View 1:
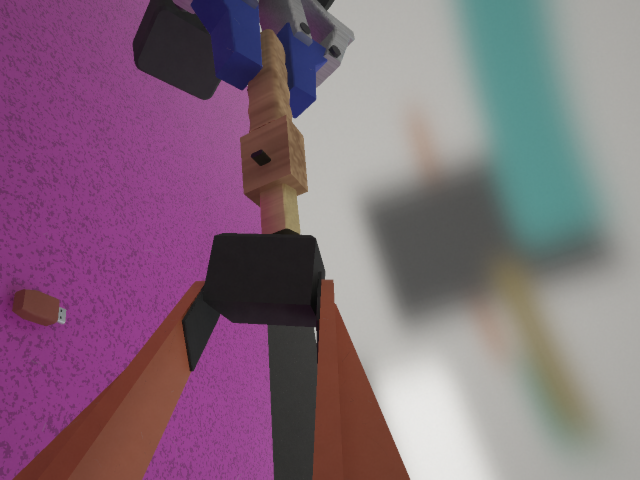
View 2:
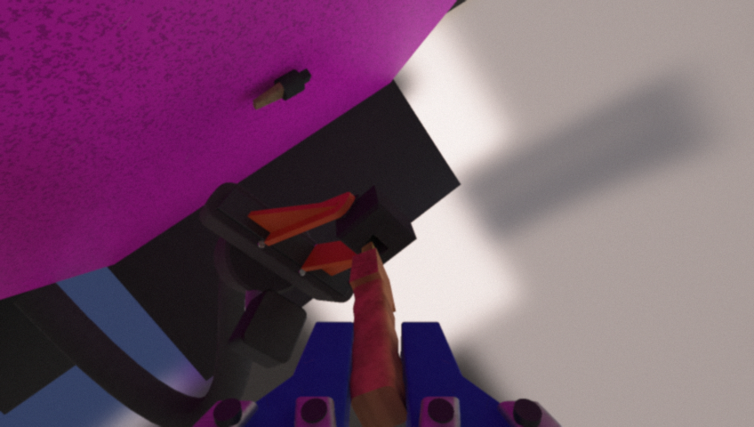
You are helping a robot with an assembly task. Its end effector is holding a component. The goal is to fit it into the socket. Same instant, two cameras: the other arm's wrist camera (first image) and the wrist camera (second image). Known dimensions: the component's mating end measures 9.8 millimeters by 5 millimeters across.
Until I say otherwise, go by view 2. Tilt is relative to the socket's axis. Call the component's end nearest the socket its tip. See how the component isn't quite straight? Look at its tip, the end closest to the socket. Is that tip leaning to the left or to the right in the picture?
Right
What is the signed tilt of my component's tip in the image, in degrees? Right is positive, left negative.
2.0°
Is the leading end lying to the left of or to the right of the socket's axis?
left
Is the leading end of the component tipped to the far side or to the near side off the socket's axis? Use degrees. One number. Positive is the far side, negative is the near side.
12.4
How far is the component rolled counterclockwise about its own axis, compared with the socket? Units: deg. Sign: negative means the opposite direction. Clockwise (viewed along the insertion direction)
-20.8
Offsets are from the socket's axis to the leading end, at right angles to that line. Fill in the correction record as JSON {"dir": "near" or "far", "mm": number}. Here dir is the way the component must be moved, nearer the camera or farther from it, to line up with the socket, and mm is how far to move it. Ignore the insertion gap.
{"dir": "near", "mm": 2.4}
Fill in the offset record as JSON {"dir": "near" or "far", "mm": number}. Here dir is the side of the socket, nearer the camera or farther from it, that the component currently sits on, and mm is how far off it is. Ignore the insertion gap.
{"dir": "far", "mm": 2.4}
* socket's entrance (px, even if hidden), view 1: [280, 247]
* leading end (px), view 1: [279, 236]
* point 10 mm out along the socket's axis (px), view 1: [285, 212]
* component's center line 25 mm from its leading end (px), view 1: [273, 159]
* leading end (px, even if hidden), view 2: [370, 253]
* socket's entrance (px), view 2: [376, 245]
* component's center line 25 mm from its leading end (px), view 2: [372, 283]
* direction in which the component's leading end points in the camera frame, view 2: [-0.04, -0.30, 0.95]
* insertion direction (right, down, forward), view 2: [-0.11, -0.49, 0.87]
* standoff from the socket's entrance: 1.1 mm
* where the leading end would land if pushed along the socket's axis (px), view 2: [370, 251]
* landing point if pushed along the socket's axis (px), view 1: [278, 240]
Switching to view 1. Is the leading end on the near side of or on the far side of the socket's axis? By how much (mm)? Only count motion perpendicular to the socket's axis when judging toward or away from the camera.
3.8 mm to the near side
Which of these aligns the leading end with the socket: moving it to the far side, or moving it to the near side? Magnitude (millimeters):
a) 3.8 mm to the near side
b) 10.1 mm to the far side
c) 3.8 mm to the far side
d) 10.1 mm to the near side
c
